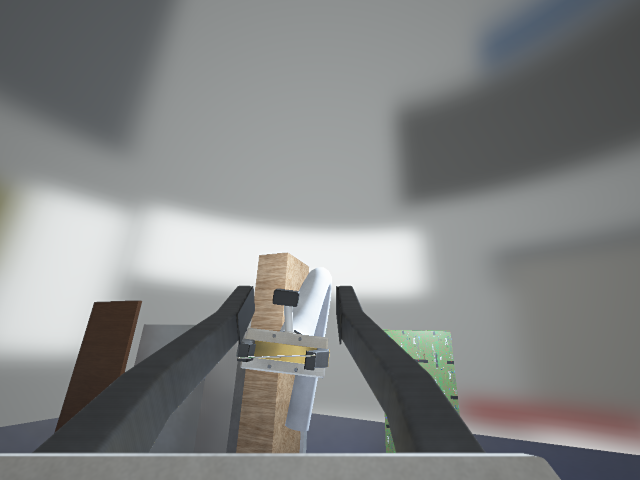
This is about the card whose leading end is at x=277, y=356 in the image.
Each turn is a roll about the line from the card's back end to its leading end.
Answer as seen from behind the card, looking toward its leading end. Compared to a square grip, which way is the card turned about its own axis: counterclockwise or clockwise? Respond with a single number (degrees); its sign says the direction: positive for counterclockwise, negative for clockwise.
-8
